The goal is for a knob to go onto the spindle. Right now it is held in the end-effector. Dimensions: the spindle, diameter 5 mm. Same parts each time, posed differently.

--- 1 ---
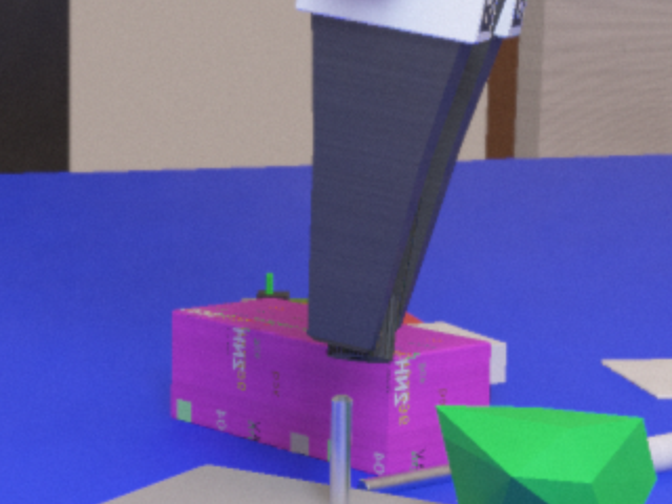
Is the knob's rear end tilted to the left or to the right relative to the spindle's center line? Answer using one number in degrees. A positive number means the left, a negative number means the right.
-4
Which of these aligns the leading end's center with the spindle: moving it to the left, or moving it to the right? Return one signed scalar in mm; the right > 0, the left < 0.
-4.1

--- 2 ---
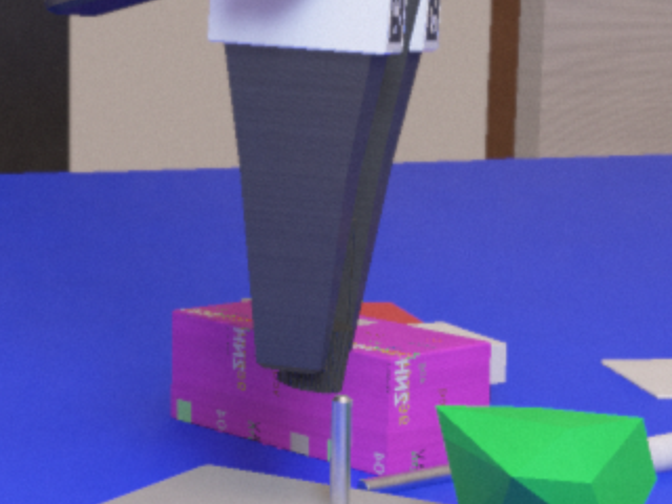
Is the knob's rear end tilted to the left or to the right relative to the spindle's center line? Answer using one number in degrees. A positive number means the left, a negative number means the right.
-9
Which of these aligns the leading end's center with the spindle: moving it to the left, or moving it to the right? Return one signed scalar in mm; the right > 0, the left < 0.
8.0

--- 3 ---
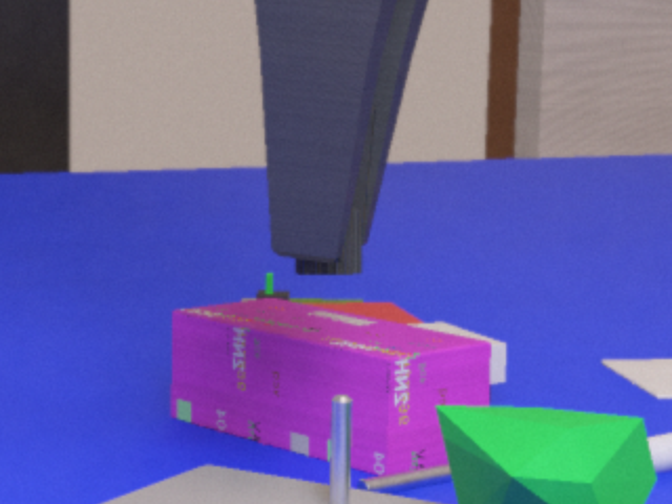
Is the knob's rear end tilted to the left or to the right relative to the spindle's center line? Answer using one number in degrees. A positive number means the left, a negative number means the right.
2
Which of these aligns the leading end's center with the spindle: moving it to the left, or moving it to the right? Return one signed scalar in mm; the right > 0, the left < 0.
4.0

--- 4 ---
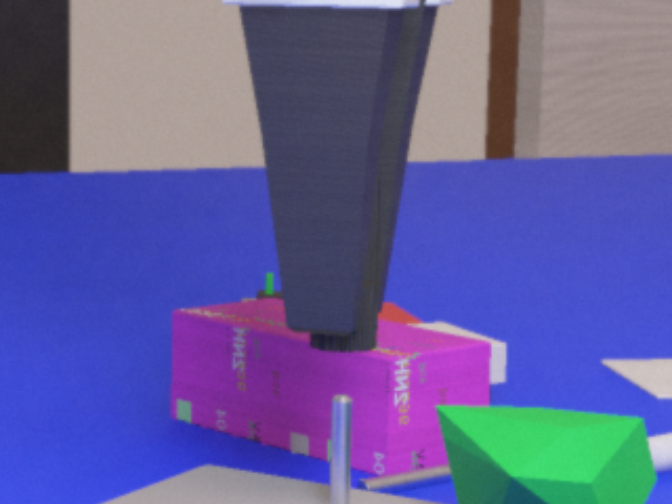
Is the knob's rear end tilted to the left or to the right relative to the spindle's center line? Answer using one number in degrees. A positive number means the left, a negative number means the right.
0
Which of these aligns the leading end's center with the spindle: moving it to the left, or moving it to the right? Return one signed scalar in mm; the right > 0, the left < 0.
0.0

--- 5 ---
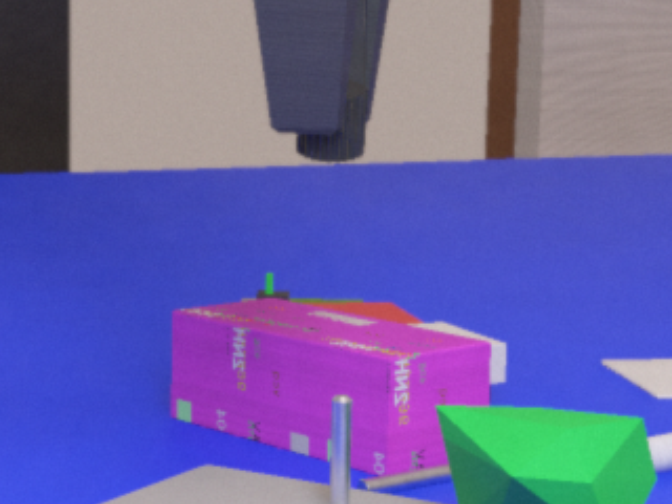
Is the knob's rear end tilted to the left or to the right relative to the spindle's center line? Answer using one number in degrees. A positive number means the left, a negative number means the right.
-2
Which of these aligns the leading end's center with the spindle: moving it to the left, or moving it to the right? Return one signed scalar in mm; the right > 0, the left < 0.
4.2

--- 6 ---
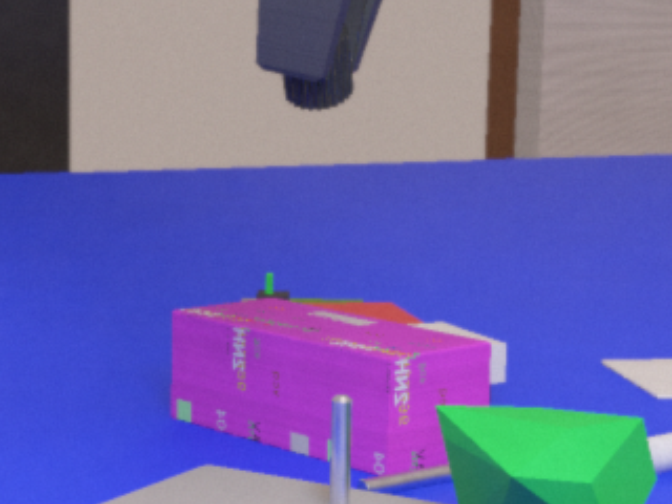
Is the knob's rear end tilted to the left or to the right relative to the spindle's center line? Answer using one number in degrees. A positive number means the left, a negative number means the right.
7
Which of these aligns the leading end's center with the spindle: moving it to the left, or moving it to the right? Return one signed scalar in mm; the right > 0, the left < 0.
7.0

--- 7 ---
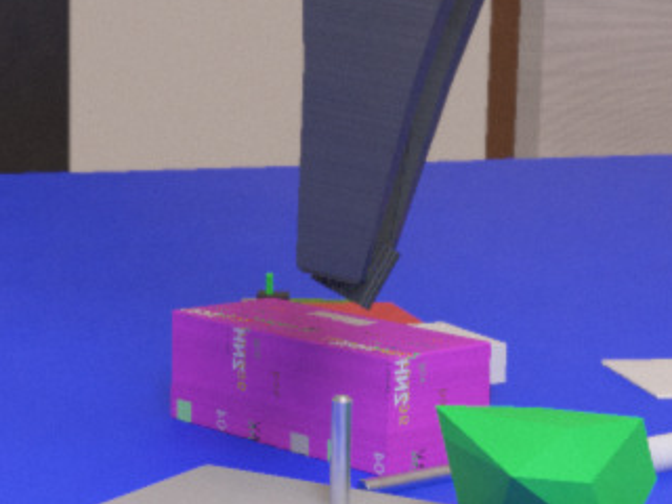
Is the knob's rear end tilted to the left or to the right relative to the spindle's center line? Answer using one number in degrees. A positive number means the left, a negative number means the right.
-28
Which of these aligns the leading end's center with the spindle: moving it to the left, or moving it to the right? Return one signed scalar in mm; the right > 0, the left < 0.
1.2
